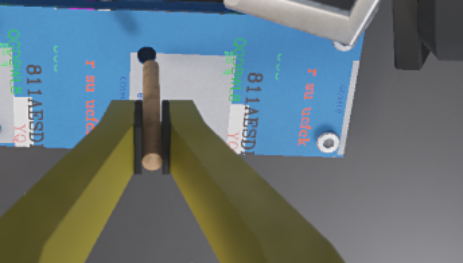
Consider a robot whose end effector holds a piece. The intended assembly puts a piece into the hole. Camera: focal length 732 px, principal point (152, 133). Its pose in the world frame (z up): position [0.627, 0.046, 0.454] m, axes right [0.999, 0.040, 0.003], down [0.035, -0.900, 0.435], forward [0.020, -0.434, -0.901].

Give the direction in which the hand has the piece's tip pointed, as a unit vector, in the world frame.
[-0.01, 0.11, -0.99]

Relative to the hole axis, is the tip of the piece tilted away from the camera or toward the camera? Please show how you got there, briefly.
Tip at (151, 67)
30 mm back along its center line: (151, 125)
If it were straight, that would be at (151, 112)
The difference has a component of 13.3 px away from the camera
At about 3.87 px/mm, that's 13.3 / 3.87 = 3.4 mm
Its rear end leans asin(3.4 / 30) = 7° that way, so its tip points toward the camera
=> toward

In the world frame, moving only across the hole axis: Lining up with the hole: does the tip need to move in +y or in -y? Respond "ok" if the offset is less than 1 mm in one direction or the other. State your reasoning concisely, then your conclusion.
Move right ≈ -1.2 mm, along [1.00, 0.03, 0.00]
Move away from the camera ≈ -0.6 mm, along [0.03, -1.00, 0.00]
y: -1.2 × 0.03 + -0.6 × -1.0 = 0.6 mm
=> ok

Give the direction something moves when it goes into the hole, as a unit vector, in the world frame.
[0.00, 0.00, -1.00]

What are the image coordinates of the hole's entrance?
(146, 55)

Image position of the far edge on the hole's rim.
(146, 64)

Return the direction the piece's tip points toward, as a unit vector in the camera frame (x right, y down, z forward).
[-0.01, -0.53, 0.84]

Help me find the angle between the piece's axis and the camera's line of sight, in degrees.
27°

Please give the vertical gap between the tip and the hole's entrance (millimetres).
7.5 mm

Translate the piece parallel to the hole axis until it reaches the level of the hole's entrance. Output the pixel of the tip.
(151, 57)
